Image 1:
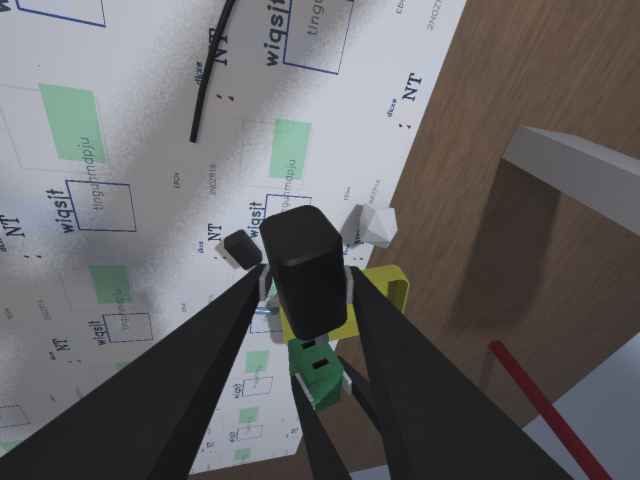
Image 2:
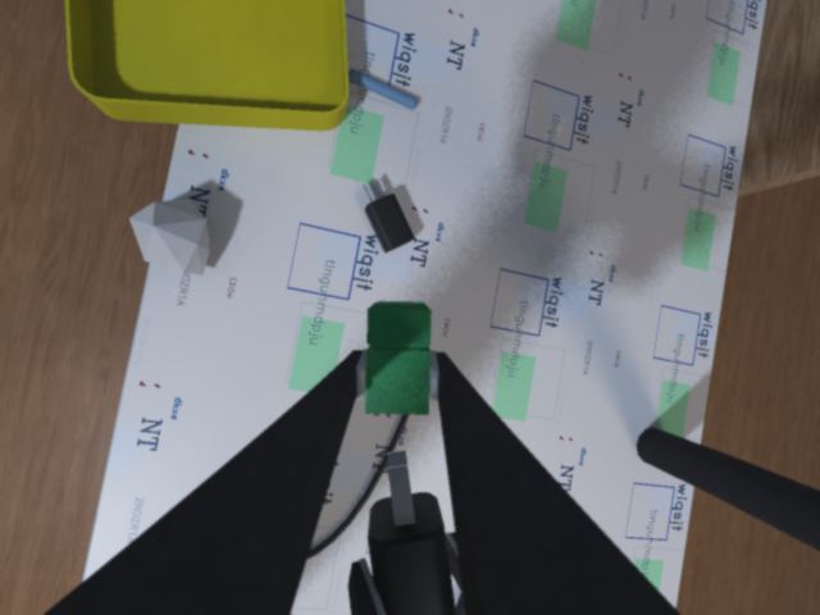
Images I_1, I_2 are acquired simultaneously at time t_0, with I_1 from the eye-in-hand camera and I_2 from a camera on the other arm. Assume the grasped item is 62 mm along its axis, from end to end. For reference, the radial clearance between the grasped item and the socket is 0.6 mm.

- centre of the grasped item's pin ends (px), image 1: x=317, y=332
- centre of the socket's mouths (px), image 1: x=314, y=353
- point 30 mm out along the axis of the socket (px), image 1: x=315, y=312
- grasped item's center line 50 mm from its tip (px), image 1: x=303, y=255
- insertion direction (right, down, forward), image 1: [-0.03, 0.83, 0.56]
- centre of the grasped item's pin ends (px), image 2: x=397, y=458
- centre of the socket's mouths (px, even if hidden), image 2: x=398, y=401
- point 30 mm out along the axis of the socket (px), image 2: x=396, y=491
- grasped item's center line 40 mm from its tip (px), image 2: x=413, y=579
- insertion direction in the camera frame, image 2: [0.02, -1.00, -0.04]
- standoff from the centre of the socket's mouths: 18.2 mm
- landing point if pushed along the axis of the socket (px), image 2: x=398, y=403
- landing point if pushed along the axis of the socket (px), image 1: x=316, y=356
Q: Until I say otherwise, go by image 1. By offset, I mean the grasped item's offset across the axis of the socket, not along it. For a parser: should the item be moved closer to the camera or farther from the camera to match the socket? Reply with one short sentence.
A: It should be moved farther from the camera.
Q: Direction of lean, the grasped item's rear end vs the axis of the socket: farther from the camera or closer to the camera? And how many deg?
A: closer, 6.1°
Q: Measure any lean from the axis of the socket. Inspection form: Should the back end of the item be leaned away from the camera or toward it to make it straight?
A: The back end should be leaned 6.1° away from the camera.
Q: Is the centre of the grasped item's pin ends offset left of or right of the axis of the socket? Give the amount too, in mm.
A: right, 0.8 mm
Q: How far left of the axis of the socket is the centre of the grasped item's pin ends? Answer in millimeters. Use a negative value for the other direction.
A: -0.8
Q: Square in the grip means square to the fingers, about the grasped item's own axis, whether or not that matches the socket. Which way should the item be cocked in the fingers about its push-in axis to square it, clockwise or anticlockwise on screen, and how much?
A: clockwise, 24.5°
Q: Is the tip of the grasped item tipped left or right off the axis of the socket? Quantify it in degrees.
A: right, 7.0°
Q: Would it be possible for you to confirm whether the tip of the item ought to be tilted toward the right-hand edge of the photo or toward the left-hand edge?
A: It ought to be tilted toward the left-hand edge.
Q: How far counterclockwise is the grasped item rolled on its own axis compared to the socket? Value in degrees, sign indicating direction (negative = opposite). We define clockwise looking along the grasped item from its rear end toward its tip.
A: -3.4
